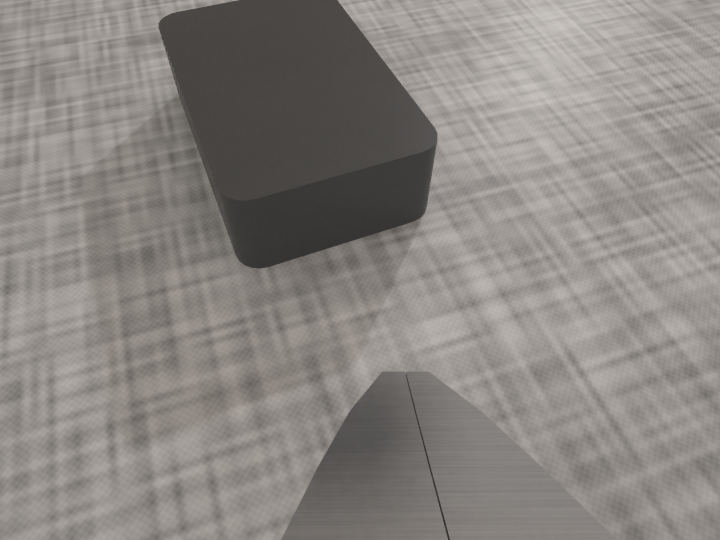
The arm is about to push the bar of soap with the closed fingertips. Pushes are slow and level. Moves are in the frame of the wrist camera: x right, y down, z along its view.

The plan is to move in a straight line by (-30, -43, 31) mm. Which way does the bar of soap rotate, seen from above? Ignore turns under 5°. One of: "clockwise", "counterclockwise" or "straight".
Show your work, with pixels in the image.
The push goes from (403, 409) to (275, 210).
In the image, it goes mostly up.
The center of mass is at (288, 111). Projected to the push's height, it's at (290, 124).
The push's line passes left of the center of mass.
Pushing up, left of the center of mass, turns it clockwise.
Answer: clockwise

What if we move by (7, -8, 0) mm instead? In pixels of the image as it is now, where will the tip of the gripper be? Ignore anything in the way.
(439, 371)

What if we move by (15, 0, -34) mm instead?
(532, 473)
